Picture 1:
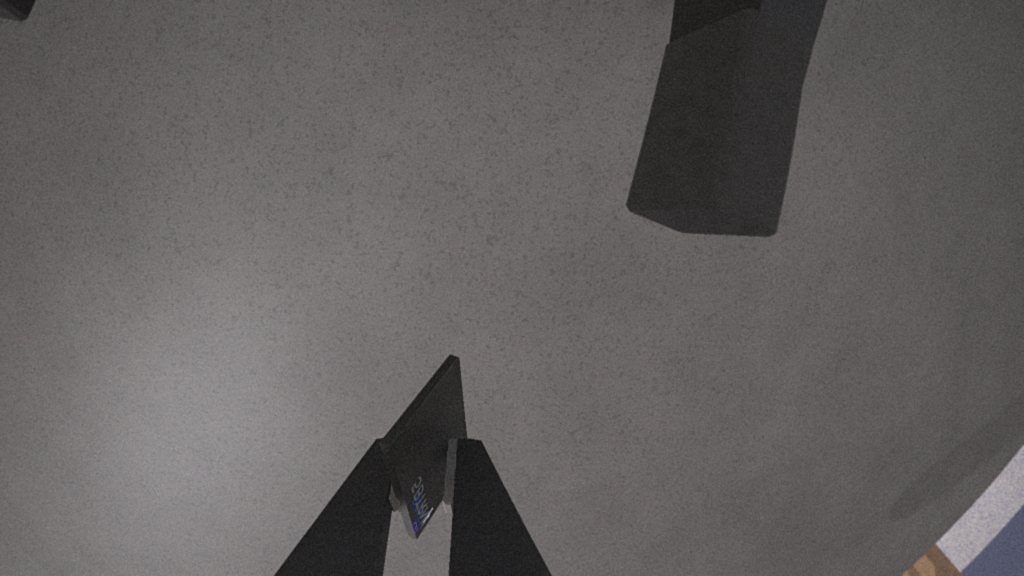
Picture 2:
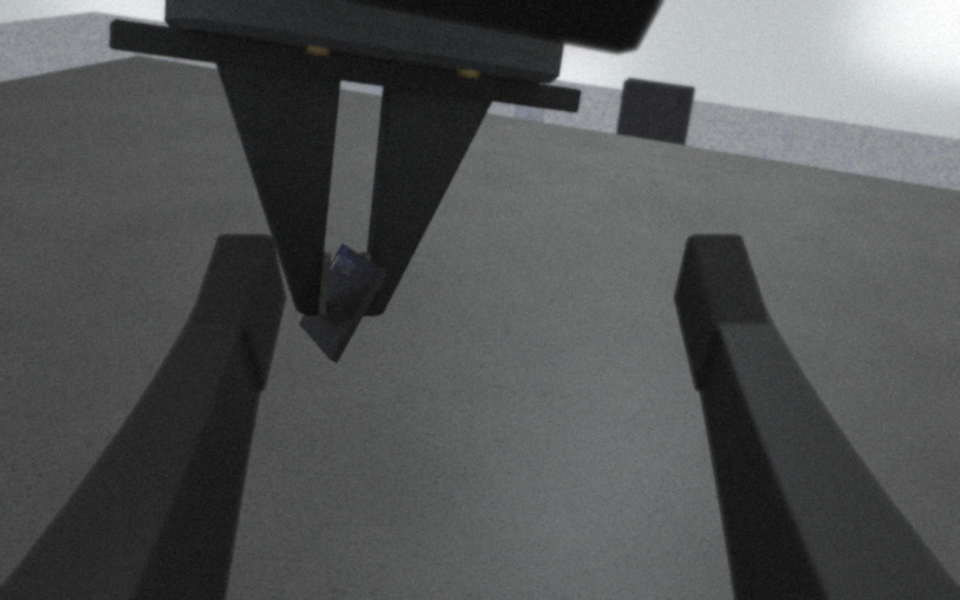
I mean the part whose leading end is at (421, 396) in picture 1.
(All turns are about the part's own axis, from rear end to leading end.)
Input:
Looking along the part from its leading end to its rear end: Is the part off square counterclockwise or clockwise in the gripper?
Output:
clockwise
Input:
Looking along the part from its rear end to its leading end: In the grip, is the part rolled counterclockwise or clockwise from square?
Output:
counterclockwise
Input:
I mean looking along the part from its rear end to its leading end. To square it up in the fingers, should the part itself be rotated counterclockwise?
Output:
no
